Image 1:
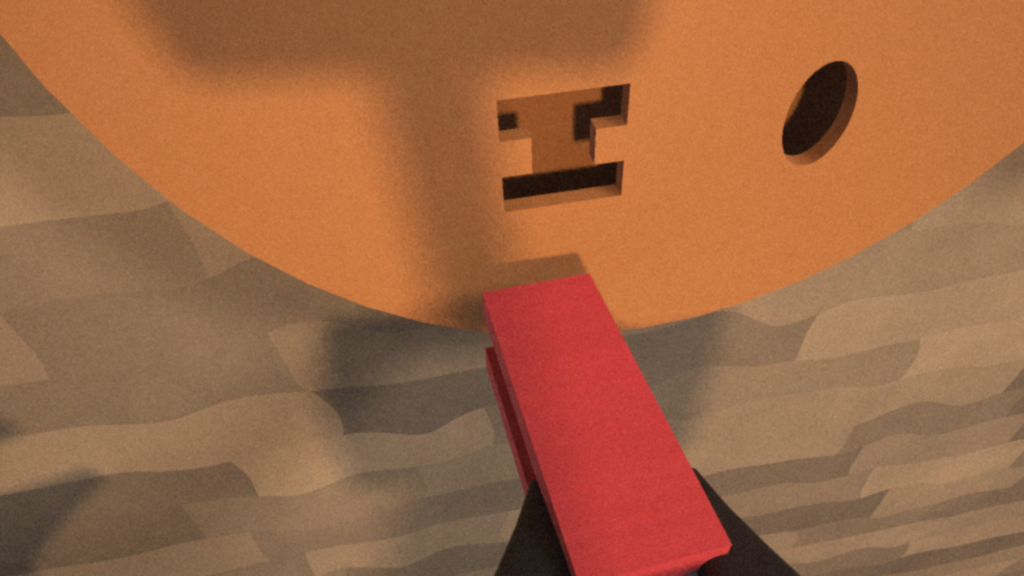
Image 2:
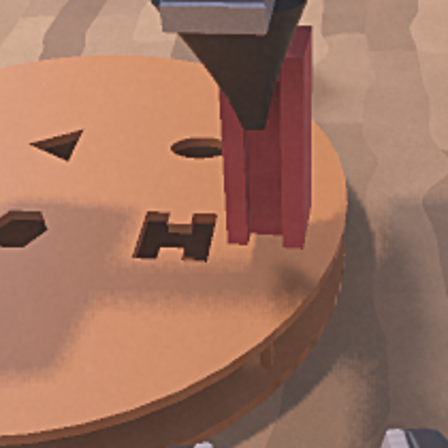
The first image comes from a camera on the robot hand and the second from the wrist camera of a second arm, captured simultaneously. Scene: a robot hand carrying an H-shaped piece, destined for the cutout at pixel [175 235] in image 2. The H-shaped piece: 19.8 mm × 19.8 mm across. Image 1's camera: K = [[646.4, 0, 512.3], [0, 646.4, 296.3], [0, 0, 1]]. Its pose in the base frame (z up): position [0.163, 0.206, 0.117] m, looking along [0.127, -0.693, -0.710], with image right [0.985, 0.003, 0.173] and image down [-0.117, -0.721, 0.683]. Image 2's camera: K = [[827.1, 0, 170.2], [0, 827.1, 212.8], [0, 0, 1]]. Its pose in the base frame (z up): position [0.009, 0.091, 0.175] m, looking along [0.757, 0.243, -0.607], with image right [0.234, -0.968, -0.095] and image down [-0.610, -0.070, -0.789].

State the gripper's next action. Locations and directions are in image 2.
Tilt the H-shaped piece's rear end 5° nearer to the camera, pivoting on its tip. Turn it 3° anticlockwise, as seen from its rear end. Move the H-shaped piece 26.6 mm to the left and 13.0 mm further from the camera. Then push it straight in.

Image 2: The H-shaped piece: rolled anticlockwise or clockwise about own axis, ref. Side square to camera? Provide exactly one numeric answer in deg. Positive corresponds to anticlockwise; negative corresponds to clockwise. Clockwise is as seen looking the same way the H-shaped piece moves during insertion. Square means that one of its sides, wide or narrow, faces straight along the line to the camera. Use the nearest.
-9
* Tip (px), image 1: (535, 321)
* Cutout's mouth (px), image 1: (563, 151)
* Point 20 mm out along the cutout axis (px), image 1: (594, 221)
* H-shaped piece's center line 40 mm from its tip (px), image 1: (612, 512)
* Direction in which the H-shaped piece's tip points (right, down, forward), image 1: [-0.25, -0.66, 0.70]
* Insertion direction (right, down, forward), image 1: [-0.17, -0.68, 0.71]
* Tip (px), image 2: (270, 225)
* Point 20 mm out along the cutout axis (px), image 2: (169, 179)
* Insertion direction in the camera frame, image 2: [0.10, 0.79, 0.61]
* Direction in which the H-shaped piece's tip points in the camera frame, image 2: [0.08, 0.84, 0.54]
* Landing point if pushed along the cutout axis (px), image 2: (271, 258)
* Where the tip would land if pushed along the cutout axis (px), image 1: (524, 280)
